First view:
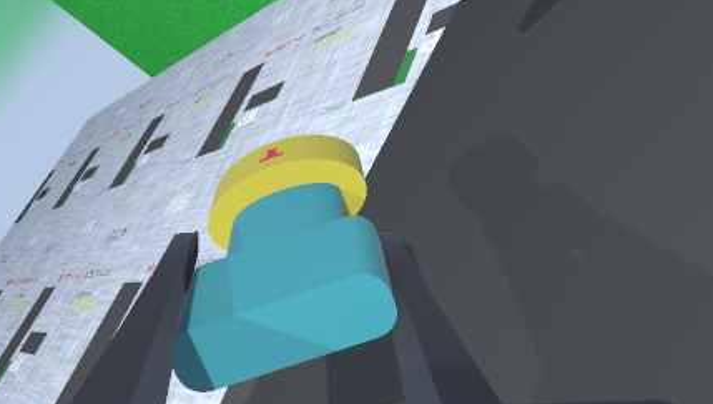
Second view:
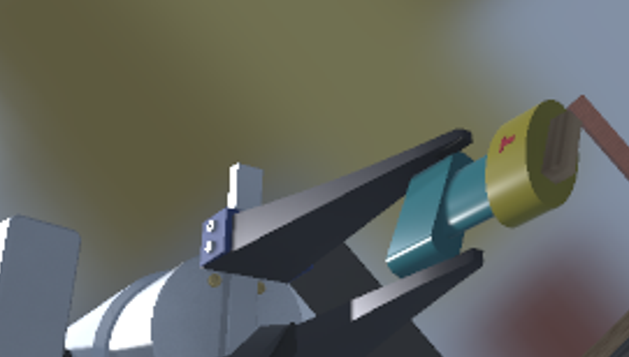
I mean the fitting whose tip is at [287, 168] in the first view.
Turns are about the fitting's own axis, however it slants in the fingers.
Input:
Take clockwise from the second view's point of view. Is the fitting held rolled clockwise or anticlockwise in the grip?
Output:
clockwise
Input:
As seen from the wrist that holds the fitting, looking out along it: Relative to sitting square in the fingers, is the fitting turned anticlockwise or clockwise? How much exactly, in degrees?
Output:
21 degrees anticlockwise
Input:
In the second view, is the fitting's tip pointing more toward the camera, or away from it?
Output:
toward
